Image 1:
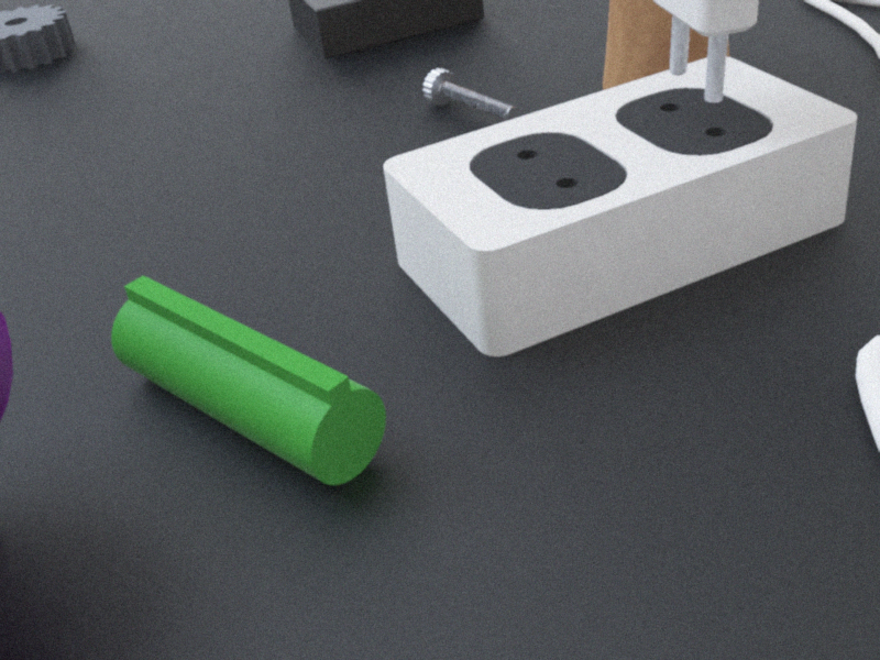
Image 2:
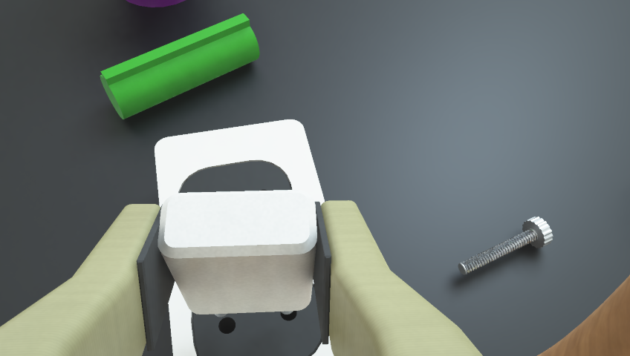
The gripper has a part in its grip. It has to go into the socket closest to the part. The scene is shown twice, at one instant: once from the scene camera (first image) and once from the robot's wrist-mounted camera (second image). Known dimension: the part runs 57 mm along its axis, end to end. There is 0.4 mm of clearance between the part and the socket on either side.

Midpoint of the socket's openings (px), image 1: (692, 119)
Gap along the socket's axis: 0.0093 m
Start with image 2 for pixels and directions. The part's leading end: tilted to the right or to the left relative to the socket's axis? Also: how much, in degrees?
1° right
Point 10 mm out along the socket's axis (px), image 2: (256, 307)
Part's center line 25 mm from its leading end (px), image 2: (248, 277)
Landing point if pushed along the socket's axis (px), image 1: (694, 120)
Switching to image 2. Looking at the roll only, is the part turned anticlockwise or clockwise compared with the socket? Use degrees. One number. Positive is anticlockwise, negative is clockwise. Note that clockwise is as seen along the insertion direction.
-10
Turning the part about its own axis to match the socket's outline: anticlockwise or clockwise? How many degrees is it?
10° anticlockwise
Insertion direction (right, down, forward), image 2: [-0.05, 0.55, 0.83]
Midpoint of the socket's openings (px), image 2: (258, 318)
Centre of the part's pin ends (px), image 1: (695, 86)
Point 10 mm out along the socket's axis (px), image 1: (693, 82)
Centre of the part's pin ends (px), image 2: (254, 308)
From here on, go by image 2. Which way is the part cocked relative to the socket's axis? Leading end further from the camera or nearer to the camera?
Further
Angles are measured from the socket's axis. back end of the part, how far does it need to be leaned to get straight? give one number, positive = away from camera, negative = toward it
+2°
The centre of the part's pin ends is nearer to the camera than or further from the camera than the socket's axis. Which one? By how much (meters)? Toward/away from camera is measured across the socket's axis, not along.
0.0001 m nearer
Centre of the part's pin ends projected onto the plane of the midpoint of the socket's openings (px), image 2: (255, 319)
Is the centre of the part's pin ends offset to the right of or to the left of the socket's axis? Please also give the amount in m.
0.0009 m left
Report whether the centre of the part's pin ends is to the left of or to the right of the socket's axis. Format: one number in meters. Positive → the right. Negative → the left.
-0.0009
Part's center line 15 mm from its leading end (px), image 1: (699, 28)
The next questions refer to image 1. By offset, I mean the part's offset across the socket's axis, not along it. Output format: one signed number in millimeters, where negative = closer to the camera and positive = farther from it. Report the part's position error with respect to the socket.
-0.7
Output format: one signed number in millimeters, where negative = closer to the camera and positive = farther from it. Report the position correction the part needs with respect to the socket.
0.7
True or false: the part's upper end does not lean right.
false
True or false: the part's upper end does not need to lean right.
true
